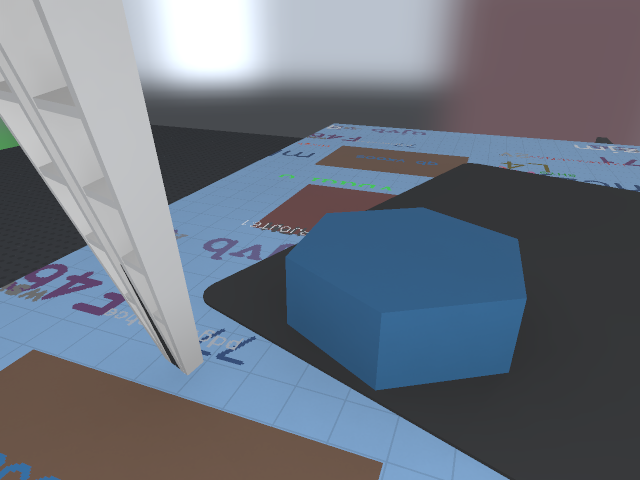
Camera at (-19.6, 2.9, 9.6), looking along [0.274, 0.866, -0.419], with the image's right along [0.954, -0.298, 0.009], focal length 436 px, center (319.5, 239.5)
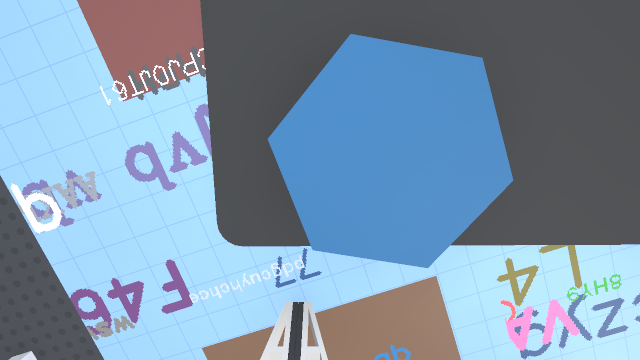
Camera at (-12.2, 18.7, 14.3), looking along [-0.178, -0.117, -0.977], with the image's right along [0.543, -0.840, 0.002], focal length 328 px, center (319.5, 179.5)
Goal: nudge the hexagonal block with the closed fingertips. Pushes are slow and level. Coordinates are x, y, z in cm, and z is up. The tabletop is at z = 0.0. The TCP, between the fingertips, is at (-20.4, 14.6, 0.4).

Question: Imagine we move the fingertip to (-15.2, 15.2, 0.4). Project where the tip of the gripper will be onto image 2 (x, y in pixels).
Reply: (349, 209)

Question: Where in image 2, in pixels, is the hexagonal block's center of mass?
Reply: (384, 154)

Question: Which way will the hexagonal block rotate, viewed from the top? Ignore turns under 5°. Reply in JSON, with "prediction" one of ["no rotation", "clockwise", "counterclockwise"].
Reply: {"prediction": "no rotation"}
